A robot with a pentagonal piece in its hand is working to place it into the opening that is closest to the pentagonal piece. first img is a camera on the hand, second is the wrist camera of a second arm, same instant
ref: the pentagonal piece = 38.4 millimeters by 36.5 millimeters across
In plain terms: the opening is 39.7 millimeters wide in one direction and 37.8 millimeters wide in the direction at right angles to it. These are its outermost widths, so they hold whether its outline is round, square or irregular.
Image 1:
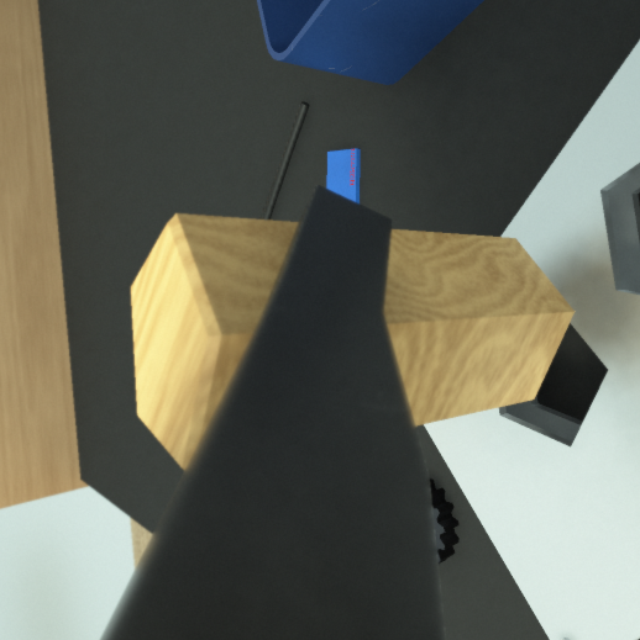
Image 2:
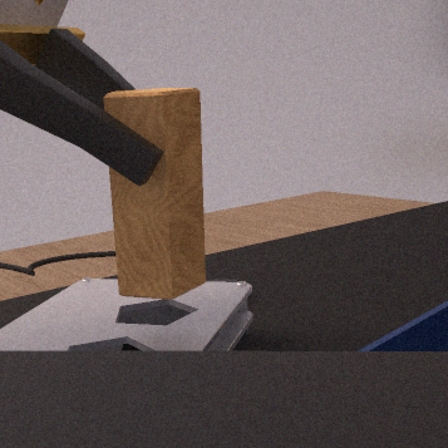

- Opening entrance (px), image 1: (540, 371)
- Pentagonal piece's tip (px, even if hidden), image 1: (508, 320)
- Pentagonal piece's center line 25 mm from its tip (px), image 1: (432, 325)
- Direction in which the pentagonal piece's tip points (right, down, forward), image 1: [0.75, -0.01, 0.67]
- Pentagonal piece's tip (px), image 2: (159, 286)
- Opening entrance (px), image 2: (153, 312)
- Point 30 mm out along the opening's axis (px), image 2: (148, 248)
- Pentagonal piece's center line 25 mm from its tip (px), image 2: (156, 230)
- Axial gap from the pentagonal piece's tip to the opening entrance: 16.7 mm
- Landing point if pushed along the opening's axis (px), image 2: (162, 322)
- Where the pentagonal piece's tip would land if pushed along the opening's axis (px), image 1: (549, 313)
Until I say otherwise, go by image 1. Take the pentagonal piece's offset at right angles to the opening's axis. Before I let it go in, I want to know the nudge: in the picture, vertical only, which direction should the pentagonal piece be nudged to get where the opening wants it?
Down
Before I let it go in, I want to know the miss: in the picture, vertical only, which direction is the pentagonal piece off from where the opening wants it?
Up
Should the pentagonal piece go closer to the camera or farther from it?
Farther
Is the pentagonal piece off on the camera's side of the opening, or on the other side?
the camera's side
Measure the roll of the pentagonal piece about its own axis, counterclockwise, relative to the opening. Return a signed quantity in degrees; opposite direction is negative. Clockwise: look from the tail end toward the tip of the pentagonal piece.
0.0
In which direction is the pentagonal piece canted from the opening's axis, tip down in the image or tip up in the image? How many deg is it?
2.7 deg down
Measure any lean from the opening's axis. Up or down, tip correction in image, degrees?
Up 2.7°
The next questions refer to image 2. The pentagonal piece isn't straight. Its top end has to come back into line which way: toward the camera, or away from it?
away
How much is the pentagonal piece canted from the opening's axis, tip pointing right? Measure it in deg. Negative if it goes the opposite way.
-1.2
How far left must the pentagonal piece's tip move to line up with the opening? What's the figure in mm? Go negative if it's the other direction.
3.3
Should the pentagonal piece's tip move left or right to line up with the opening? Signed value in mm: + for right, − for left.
-3.3
